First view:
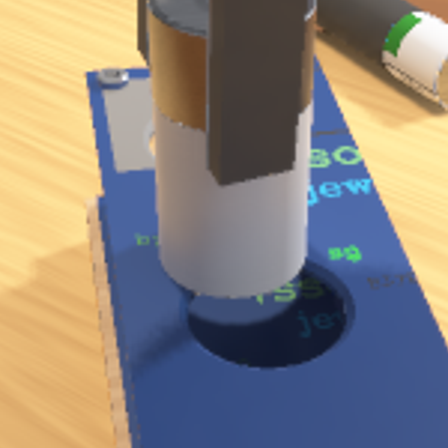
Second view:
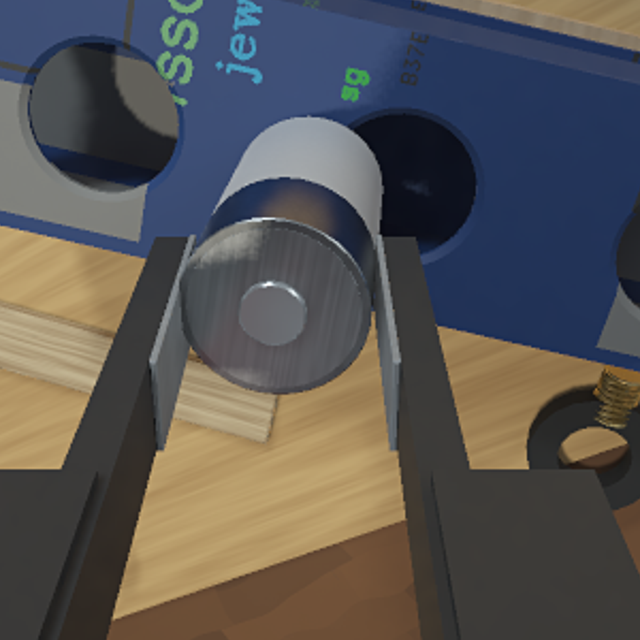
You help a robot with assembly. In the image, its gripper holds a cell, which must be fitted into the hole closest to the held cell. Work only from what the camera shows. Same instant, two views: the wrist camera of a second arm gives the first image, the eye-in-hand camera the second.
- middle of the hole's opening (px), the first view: [267, 307]
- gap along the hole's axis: 0 mm
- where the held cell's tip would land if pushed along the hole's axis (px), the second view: [309, 187]
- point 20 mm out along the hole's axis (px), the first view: [268, 212]
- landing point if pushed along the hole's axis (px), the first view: [232, 253]
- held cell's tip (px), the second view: [309, 187]
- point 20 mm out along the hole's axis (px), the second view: [398, 232]
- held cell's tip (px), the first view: [232, 252]

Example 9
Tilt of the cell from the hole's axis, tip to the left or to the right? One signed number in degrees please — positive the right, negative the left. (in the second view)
0.0
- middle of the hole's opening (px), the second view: [399, 190]
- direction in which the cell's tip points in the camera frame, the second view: [0.09, -0.43, 0.90]
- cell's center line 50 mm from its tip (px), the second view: [273, 311]
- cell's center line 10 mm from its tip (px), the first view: [232, 207]
